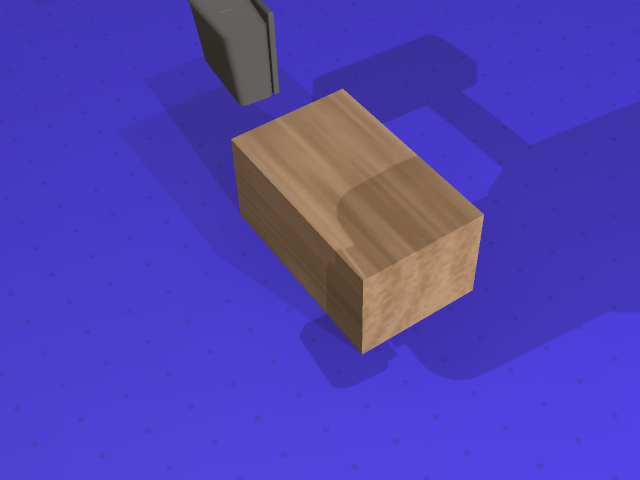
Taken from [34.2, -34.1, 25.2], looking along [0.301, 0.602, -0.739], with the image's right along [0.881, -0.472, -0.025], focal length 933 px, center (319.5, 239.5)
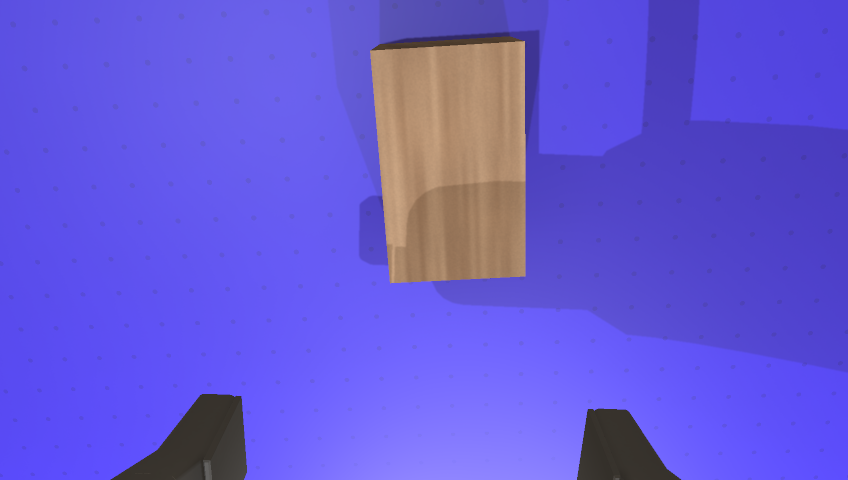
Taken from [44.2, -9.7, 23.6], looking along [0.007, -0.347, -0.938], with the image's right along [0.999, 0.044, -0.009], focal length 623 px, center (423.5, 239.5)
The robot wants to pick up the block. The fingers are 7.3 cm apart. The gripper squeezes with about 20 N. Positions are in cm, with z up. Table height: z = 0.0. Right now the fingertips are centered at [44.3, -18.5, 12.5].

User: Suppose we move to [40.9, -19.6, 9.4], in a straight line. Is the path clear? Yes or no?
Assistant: Yes
